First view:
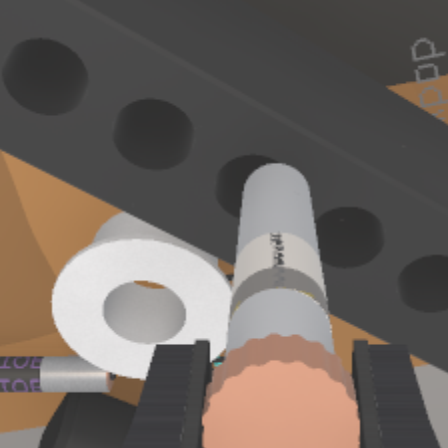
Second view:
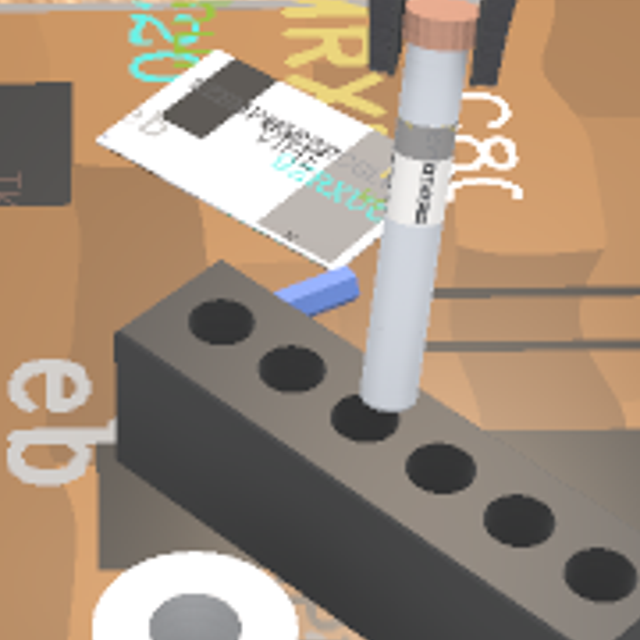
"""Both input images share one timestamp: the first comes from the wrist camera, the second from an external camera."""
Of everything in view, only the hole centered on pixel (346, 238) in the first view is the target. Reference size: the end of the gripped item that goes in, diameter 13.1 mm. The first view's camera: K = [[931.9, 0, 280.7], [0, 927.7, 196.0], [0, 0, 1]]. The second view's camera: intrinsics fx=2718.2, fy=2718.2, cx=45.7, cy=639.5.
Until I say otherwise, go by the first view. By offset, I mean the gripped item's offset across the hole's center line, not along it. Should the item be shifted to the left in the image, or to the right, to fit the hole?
It should be shifted to the right.
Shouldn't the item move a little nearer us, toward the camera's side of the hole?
No
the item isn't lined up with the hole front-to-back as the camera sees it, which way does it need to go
back, away from the camera
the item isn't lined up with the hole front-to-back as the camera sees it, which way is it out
forward, toward the camera
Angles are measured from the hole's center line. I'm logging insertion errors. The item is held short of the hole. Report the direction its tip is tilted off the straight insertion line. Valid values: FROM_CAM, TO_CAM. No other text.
FROM_CAM
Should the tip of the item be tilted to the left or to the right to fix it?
The tip should be tilted to the right.
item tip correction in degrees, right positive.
1.8
